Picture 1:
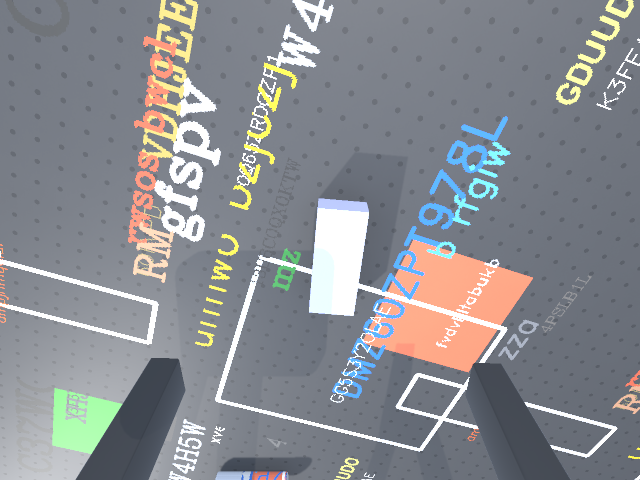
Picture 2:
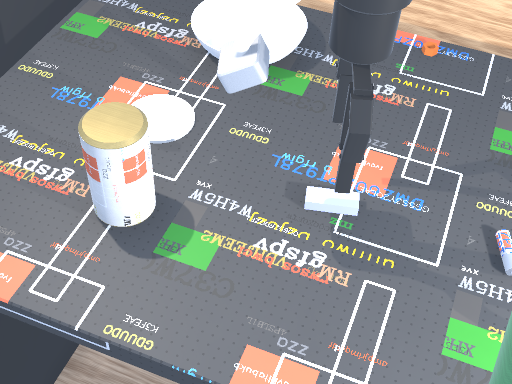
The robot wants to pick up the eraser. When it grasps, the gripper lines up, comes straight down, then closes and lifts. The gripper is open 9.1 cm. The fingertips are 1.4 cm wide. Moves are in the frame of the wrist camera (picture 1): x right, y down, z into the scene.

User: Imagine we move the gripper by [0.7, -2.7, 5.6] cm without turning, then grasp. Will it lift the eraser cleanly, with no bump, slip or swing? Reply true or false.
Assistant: false

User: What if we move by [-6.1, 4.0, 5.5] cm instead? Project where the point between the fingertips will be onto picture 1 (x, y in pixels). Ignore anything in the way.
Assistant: [189, 423]

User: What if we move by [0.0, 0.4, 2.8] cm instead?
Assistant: [323, 363]

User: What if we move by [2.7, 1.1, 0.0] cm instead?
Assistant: [410, 413]
